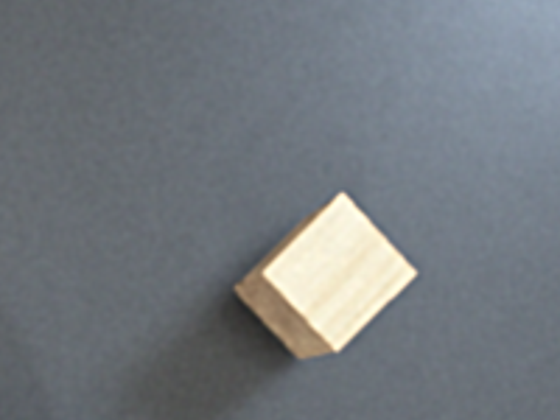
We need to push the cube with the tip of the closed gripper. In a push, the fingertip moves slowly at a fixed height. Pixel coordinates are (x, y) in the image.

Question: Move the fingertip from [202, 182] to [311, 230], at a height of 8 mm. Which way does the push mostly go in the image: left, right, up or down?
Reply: right

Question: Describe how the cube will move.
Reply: It slides, and turns clockwise by about 25° (seen from above).
